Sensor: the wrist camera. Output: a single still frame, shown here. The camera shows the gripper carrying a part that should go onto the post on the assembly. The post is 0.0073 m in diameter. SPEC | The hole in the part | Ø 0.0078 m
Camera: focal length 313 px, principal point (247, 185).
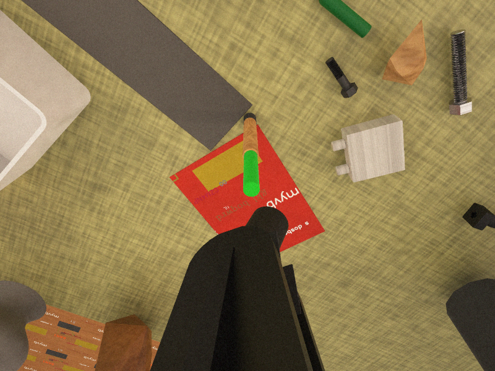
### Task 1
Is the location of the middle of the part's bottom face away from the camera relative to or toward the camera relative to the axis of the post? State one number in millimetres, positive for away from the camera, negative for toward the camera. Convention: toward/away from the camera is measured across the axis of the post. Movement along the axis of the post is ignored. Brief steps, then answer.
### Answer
Leading end at (270, 222), post at (251, 189)
Gap along the axis ≈ 27.9 mm
Pushed straight on, it lands at (266, 183)
Its miss has a component of 5.1 px toward the camera
Scale that way ≈ 2.02 px/mm
Offset = 5.1 / 2.02 = 2.5 mm
Answer: -2.5

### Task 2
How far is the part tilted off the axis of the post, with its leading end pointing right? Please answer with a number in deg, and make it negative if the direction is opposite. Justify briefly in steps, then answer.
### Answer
Leading end at (270, 222)
10 mm back along its center line: (261, 239)
If it were straight, that would be at (272, 240)
The difference has a component of 11.0 px left
At about 3.09 px/mm, that's 11.0 / 3.09 = 3.6 mm
Its back end leans asin(3.6 / 10) = 21° that way, so its leading end points right
Answer: 21
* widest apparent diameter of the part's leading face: 38 px
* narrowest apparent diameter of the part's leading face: 29 px
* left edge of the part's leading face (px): (252, 219)
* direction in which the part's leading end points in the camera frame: [0.36, -0.47, 0.81]
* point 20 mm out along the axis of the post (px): (251, 216)
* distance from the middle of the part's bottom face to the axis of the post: 6.9 mm
